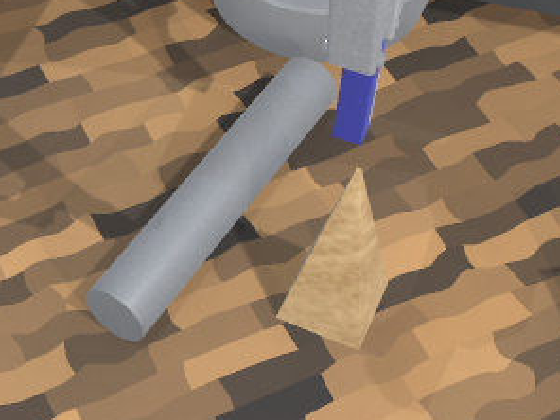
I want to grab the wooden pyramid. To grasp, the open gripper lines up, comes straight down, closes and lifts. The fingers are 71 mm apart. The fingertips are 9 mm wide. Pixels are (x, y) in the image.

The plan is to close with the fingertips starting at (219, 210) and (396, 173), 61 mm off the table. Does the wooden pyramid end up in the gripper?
No
